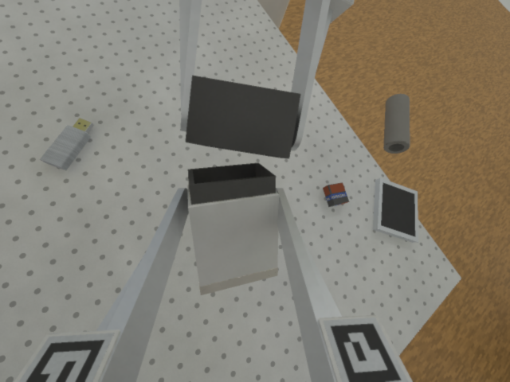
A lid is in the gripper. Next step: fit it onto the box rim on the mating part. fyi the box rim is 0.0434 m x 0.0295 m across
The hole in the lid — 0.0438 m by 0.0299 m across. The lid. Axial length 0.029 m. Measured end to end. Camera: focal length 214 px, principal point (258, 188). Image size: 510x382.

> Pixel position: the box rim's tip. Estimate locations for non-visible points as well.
(229, 172)
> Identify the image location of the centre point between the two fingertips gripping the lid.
(241, 141)
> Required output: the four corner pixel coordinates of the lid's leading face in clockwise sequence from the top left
(185, 142), (289, 159), (280, 158), (203, 145)
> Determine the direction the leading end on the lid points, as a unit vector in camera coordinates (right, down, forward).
[-0.16, 0.98, 0.15]
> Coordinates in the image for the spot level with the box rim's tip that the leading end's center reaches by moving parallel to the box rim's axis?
(241, 170)
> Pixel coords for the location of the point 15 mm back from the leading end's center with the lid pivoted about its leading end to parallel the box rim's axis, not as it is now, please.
(239, 122)
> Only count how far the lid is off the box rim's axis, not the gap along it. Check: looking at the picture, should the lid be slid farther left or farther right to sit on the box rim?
Farther left
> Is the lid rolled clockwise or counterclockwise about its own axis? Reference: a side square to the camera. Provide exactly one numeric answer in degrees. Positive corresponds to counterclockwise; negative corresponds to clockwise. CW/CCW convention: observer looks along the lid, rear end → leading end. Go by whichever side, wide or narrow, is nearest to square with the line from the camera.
-4
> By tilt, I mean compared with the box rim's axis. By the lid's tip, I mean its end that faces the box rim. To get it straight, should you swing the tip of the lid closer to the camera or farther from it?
farther
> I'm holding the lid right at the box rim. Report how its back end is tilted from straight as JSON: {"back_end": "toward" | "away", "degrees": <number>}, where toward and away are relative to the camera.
{"back_end": "away", "degrees": 12}
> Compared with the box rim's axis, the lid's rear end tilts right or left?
Right
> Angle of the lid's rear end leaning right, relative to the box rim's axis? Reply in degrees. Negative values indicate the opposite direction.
11
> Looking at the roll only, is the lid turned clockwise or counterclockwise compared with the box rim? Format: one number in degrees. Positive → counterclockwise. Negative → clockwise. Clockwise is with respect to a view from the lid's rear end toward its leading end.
-18
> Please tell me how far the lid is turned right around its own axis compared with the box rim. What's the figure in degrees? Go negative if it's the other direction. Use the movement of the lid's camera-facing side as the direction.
-18
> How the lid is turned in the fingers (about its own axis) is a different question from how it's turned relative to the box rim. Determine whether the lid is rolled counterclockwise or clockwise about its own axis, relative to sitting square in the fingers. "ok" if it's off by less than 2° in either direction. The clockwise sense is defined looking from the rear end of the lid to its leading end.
Clockwise
